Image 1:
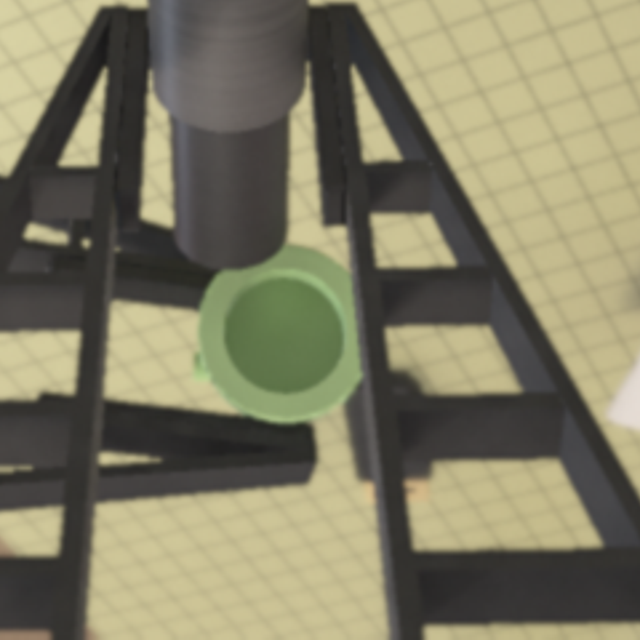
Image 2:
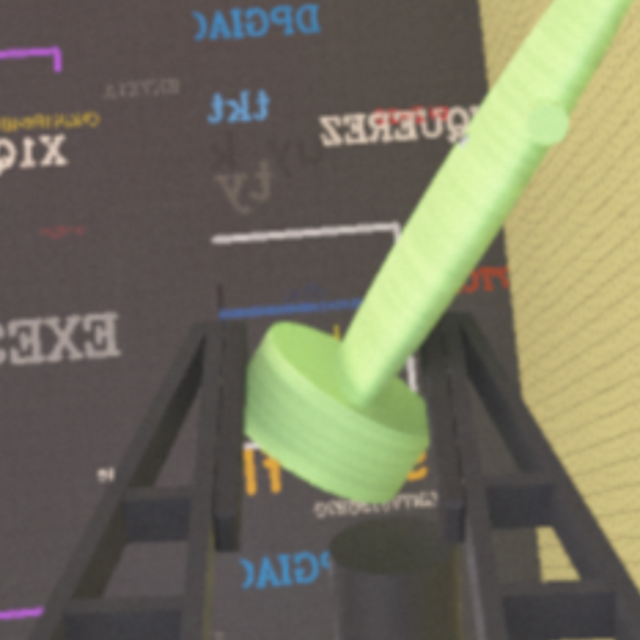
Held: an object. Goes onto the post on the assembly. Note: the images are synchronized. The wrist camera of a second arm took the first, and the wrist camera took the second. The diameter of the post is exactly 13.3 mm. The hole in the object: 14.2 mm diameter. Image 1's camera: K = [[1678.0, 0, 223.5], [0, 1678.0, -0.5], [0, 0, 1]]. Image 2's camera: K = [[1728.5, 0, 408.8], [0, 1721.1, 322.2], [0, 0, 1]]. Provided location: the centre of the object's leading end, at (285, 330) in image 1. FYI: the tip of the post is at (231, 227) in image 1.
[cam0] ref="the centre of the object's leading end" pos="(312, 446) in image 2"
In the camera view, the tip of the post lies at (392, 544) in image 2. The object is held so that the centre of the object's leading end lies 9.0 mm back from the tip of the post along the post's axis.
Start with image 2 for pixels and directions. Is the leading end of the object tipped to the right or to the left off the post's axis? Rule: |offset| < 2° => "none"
Left
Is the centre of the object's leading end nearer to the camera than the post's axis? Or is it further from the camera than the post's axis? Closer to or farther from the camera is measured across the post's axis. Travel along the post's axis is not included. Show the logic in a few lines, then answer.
Image 2: leading end at (312, 446), post at (392, 544)
Image 1: leading end at (285, 330), post at (231, 227)
Let g be the gap along the axis, d the offset away from image 2's camera, and s the offset to the right in image 2
s ≈ -7.6 mm
In image 2 it looks 10.7 mm out along the axis: 0.9 g + 0.44 d + 0.01 s = 10.7
In image 1 it looks 6.0 mm across the axis (right is positive): 1.0 d = 6.0
Solving: g = 9.0 mm, d = 6.0 mm
Answer: Further
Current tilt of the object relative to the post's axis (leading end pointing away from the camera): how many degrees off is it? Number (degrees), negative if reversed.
-1
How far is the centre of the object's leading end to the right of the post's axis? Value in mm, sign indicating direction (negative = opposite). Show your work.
Leading end at (312, 446), post at (392, 544)
Gap along the axis ≈ 9.0 mm
Pushed straight on, it lands at (318, 524)
Its miss has a component of 73.1 px to the left
Scale that way ≈ 9.63 px/mm
Offset = 73.1 / 9.63 = 7.6 mm
Answer: -7.6
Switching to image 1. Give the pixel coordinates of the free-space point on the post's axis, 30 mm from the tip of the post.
(233, 395)
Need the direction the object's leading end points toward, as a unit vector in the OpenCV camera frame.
[-0.02, -0.30, -0.95]
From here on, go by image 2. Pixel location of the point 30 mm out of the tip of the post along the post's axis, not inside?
(375, 265)
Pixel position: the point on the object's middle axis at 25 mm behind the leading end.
(438, 246)
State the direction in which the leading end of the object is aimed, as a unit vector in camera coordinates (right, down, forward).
[-0.52, 0.82, 0.24]
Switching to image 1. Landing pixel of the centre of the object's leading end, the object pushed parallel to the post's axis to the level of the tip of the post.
(285, 276)
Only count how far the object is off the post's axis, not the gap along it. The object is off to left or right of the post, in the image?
Right
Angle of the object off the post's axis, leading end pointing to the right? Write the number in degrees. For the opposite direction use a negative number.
0
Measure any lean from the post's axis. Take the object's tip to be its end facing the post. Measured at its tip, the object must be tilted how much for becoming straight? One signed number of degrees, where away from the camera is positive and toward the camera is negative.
+35°
